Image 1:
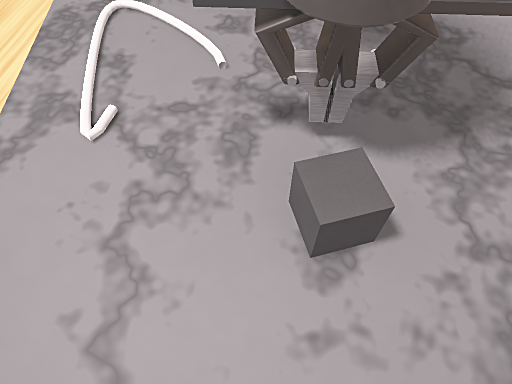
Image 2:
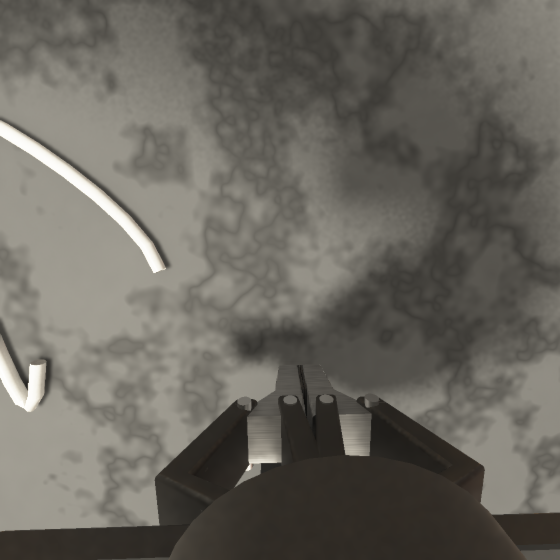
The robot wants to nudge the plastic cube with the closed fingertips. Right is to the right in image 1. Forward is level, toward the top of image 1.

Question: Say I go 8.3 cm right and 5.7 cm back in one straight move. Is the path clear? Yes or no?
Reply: Yes
